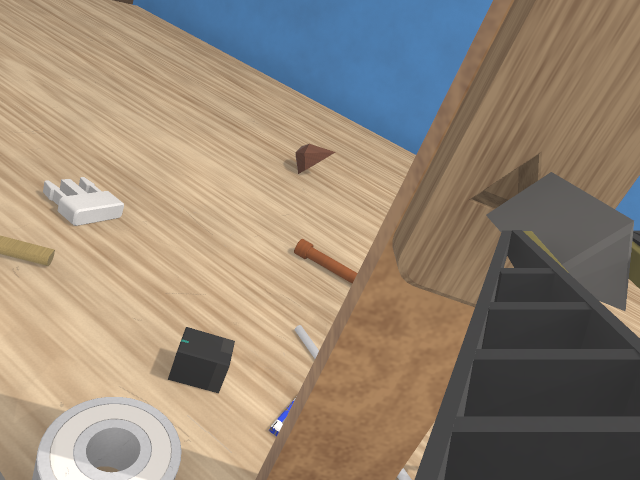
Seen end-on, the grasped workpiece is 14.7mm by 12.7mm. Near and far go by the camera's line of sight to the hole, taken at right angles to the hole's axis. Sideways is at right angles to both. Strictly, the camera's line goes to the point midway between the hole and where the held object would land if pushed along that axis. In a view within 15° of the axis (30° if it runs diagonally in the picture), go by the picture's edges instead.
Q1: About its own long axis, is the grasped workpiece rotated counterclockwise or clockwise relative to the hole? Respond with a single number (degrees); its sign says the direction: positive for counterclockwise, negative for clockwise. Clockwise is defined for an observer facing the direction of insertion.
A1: -1

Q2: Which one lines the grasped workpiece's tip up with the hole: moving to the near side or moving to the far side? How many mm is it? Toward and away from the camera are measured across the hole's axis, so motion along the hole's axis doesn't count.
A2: 2.3 mm to the near side

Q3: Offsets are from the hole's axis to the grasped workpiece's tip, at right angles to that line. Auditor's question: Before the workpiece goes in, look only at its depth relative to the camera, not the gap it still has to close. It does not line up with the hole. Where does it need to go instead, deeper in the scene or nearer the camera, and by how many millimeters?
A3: Nearer the camera, 2.3 mm

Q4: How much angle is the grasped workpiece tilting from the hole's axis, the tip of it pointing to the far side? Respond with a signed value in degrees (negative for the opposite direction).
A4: 5

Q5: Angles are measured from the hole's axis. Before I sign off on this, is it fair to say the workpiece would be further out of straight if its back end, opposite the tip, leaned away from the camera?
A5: No

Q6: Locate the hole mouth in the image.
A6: (515, 193)

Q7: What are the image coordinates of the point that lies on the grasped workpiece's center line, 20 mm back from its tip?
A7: (571, 246)

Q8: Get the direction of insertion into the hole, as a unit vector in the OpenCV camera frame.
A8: [0.01, -0.45, 0.89]

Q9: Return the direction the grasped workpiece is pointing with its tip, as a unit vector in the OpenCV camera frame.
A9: [0.03, -0.36, 0.93]

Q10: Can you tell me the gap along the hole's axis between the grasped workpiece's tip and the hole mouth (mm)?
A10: 3.4

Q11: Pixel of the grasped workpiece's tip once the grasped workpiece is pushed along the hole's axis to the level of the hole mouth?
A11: (521, 202)

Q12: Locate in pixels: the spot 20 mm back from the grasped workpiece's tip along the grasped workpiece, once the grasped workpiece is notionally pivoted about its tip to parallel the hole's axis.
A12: (571, 257)

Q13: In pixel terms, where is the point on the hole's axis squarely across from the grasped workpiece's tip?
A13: (521, 200)
